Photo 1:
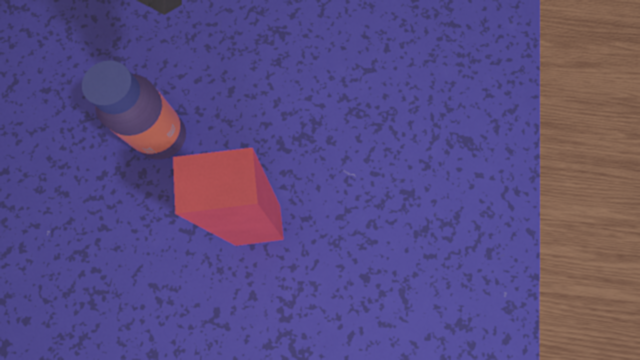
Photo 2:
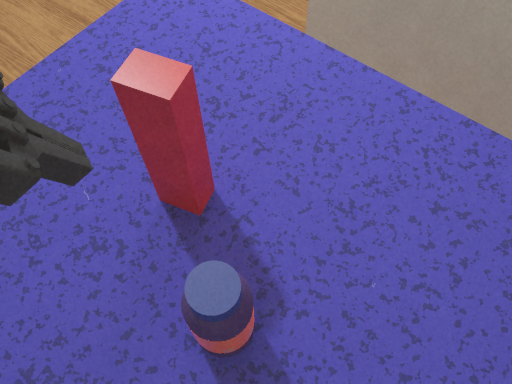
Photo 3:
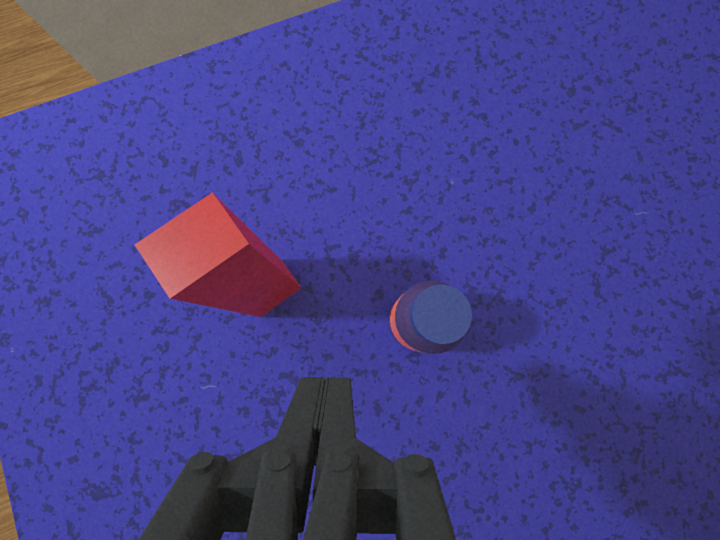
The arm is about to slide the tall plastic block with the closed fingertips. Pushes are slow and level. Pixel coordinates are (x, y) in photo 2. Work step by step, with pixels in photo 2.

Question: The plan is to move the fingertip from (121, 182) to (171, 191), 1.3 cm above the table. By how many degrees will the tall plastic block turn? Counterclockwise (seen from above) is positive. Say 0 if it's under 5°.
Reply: Center of mass: (173, 145)
Looking along the push, its line passes 0.7 cm right of the center of mass.
Pushing on the right turns it counterclockwise.
Answer: 26
